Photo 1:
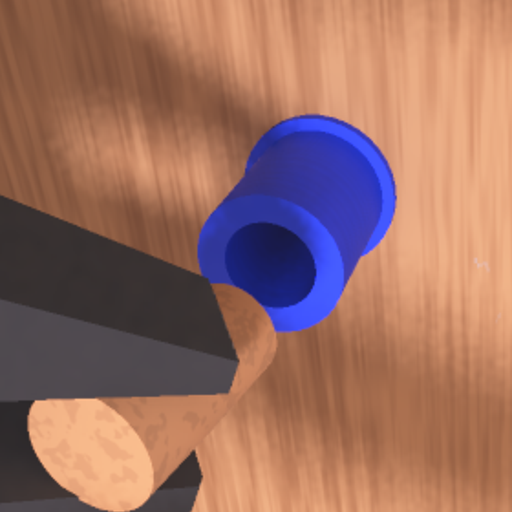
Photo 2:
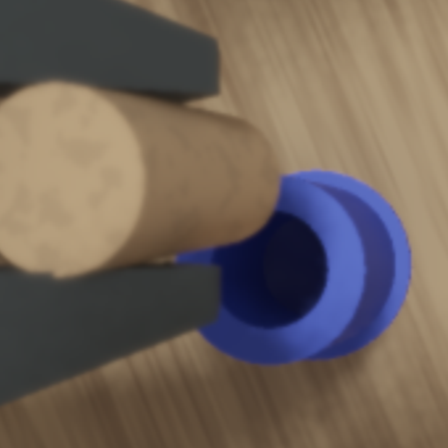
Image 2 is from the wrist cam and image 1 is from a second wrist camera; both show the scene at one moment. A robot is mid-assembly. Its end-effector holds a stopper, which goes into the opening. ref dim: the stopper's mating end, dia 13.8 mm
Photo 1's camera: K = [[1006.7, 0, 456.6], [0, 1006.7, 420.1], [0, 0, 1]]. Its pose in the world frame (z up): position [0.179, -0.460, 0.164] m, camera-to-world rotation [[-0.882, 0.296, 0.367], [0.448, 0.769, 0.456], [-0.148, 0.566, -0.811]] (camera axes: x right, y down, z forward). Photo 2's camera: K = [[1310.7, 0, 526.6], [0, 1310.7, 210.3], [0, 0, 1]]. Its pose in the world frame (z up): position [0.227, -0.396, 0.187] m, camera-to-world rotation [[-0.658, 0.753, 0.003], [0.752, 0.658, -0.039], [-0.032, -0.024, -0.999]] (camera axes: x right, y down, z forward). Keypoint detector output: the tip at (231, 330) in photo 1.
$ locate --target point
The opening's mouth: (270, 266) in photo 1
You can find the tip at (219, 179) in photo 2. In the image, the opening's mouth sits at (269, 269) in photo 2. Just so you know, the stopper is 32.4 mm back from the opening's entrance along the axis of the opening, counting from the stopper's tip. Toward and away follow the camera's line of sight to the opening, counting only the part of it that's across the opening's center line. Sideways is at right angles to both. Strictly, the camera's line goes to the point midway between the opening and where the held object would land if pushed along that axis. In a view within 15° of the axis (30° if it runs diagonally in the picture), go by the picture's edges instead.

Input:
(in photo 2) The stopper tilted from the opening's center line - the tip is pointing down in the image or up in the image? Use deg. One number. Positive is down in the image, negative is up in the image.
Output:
-2.8
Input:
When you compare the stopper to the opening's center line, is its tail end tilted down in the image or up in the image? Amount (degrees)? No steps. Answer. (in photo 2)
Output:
down, 2.8 degrees
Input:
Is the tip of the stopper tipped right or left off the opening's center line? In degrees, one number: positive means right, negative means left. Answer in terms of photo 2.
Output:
+11.0
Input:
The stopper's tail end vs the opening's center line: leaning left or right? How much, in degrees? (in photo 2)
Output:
left, 11.0 degrees
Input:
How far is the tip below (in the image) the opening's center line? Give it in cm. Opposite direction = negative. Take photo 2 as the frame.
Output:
-0.93
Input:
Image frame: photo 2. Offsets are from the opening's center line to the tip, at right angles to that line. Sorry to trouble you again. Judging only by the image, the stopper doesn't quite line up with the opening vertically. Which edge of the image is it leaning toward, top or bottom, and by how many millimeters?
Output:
Top, 9.3 mm
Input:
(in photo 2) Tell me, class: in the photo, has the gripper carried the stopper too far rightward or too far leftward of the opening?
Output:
It has carried it too far rightward.
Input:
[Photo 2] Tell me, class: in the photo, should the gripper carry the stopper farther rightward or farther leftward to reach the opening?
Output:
It should carry it farther leftward.
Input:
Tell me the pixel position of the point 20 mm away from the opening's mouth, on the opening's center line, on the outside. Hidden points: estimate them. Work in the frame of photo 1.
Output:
(226, 330)
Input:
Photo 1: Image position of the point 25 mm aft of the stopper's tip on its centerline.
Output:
(105, 439)
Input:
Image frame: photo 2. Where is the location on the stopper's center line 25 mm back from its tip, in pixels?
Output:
(74, 179)
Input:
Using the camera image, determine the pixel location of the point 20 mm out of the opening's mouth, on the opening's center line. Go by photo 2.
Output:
(226, 273)
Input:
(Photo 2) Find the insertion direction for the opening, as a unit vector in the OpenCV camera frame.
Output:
[0.03, 0.02, 1.00]
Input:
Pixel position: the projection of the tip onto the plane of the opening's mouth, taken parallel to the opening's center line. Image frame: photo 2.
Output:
(291, 191)
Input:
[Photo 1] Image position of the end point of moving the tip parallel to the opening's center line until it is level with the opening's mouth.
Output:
(303, 221)
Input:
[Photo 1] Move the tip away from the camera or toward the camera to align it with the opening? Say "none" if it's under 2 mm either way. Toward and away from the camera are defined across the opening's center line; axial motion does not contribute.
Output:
away
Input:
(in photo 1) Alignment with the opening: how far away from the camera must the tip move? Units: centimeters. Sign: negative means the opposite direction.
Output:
+0.97
